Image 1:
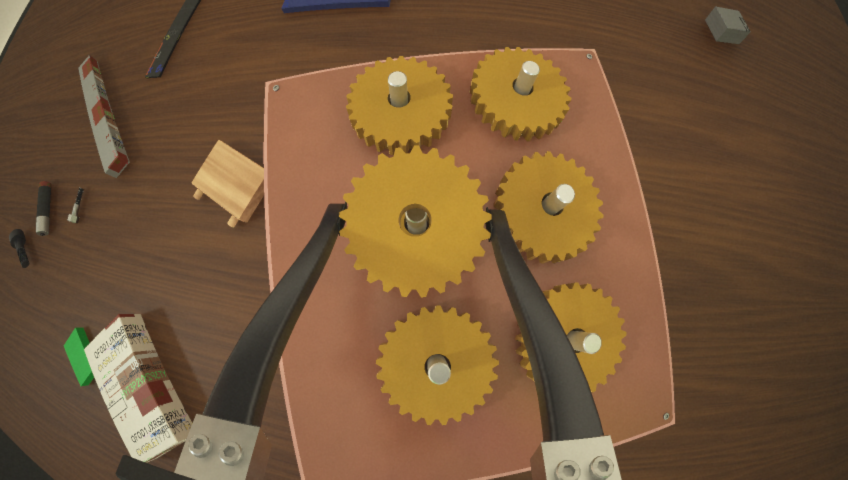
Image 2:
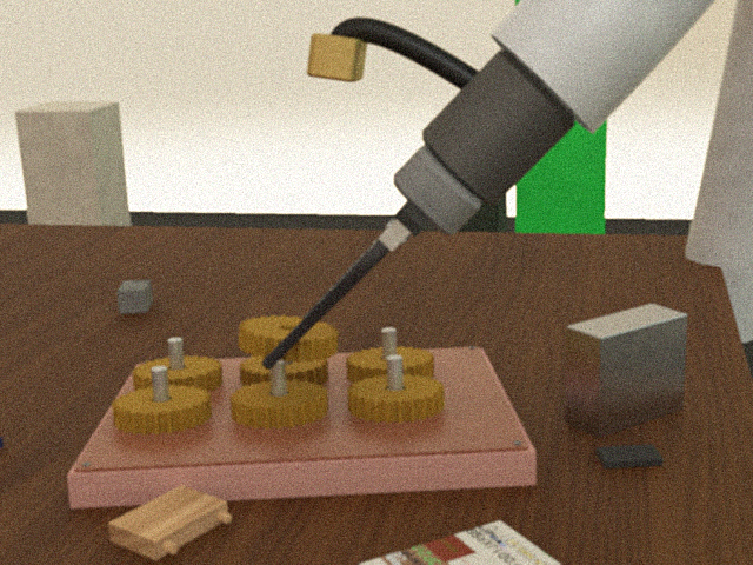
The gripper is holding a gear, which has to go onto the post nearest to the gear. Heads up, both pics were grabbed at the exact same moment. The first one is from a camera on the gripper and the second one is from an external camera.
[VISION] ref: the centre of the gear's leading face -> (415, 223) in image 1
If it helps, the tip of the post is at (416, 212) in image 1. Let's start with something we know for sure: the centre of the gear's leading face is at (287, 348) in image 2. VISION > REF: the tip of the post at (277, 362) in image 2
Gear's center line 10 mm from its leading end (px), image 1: (415, 220)
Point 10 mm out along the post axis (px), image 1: (415, 206)
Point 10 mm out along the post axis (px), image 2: (276, 345)
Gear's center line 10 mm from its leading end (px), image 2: (289, 331)
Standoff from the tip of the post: 0.85 cm
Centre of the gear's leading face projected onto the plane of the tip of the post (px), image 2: (288, 362)
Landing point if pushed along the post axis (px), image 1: (415, 227)
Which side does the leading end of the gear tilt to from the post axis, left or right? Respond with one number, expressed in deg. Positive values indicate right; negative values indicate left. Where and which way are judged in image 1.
0
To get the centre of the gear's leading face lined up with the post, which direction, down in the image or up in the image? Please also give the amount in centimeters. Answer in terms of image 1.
0.68 cm up
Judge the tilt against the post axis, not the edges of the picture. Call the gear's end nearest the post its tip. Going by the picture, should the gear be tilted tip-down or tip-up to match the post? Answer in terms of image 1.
tip-down
